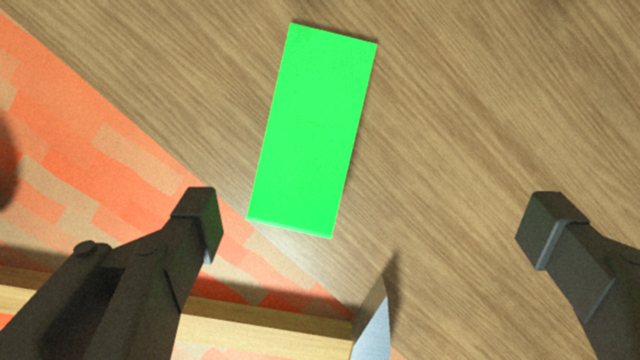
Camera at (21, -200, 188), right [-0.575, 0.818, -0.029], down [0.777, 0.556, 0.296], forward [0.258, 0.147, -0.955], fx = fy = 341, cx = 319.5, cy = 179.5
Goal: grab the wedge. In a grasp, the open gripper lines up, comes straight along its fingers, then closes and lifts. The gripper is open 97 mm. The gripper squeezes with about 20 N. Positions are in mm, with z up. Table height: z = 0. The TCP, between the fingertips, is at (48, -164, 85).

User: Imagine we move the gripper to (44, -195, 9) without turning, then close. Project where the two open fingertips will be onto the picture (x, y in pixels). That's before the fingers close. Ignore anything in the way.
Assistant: (219, 117) and (406, 118)

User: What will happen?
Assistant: It's held firmly, and lifts cleanly.

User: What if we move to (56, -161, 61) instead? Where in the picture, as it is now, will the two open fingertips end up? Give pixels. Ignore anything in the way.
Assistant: (236, 208) and (481, 211)

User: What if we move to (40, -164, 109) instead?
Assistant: (208, 222) and (596, 229)
